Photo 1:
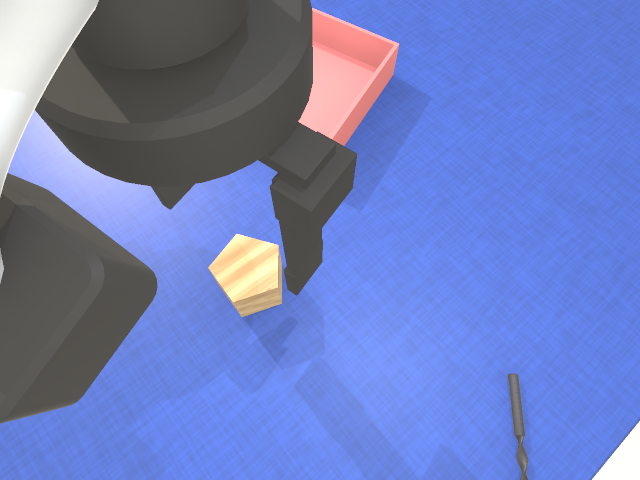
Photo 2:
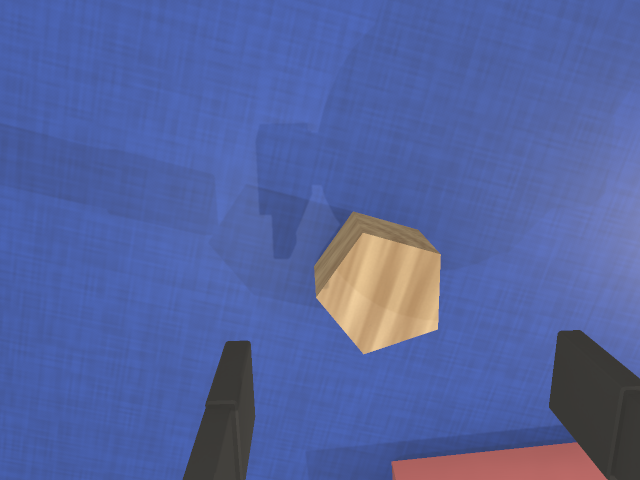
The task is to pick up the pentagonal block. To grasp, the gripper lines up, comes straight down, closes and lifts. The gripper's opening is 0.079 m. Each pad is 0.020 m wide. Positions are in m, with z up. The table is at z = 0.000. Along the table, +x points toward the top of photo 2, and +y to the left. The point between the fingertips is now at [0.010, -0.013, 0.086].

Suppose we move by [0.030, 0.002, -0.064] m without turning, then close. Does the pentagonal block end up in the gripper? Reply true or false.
false

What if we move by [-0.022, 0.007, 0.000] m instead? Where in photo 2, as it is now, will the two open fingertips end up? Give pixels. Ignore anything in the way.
[231, 452] and [518, 441]

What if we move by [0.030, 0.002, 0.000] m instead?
[240, 270] and [559, 261]

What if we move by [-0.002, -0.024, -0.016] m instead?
[340, 353] and [604, 345]

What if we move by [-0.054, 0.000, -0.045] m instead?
[270, 443] and [477, 435]

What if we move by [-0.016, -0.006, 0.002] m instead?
[277, 435] and [570, 424]
